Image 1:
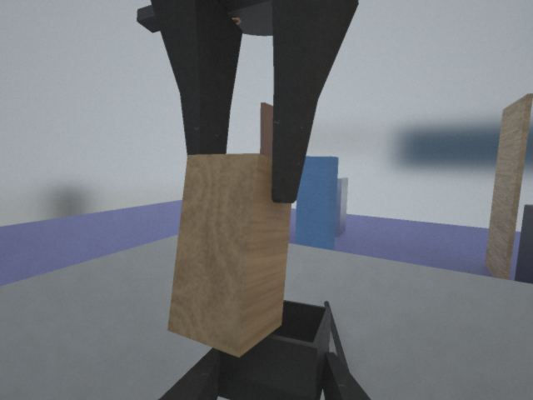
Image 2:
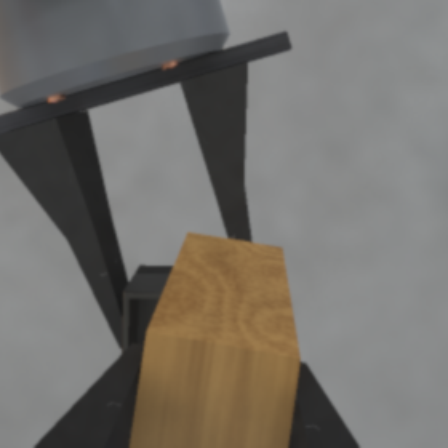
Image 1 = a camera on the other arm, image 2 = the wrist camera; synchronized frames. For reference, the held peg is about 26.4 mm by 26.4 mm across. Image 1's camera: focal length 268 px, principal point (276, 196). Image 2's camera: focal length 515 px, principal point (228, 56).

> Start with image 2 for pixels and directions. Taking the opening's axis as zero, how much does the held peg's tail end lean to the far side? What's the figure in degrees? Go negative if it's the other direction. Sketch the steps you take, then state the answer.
If it were straight, the held peg would be seen about 19° from end-on
It's seen about 23° from end-on
Its tail end leans 23 - 19 = 4° to the far side, so its leading end points to the near side
Answer: +4
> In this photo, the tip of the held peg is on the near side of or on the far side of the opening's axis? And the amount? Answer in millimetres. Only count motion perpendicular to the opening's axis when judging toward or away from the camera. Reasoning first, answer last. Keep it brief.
Image 2: leading end at (227, 287), opening at (182, 355)
Image 1: leading end at (228, 327), opening at (281, 315)
Let g be the gap along the axis, d the offset away from image 2's camera, and s the offset to the right in image 2
s ≈ 9.3 mm
In image 2 it looks -18.4 mm out along the axis: 0.44 g + 0.9 d - 0.06 s = -18.4
In image 1 it looks -4.5 mm out along the axis: 0.92 g + 0.35 d + 0.16 s = -4.5
Solving: g = 1.3 mm, d = -20.4 mm
Answer: Near side, 20.4 mm
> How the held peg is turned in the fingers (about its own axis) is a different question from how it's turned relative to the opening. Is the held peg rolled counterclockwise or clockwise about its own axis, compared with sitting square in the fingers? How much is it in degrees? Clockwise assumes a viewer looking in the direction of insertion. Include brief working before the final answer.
Across its leading end, its midline runs from (180, 279) to (275, 295)
Square in the fingers, that would run from (180, 282) to (275, 292)
So it's rolled about 3° clockwise
Answer: Clockwise, 3°
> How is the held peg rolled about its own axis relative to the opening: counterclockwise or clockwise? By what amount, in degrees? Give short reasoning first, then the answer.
Across its leading end, its midline runs from (180, 279) to (275, 295)
Matched to the opening, that would run from (180, 286) to (276, 288)
So it's rolled about 8° clockwise
Answer: Clockwise, 8°
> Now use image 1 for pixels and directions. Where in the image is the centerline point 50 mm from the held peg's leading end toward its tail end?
(243, 176)
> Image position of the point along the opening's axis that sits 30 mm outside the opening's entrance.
(284, 236)
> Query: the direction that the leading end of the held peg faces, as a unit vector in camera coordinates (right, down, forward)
[-0.09, 0.99, -0.07]
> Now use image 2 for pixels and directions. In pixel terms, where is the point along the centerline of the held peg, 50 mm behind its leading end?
(213, 405)
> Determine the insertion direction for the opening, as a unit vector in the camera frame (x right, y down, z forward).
[0.03, 0.09, 1.00]
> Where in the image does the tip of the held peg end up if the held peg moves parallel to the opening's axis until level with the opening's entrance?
(228, 285)
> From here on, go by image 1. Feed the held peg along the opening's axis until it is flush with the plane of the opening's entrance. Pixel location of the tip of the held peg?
(228, 330)
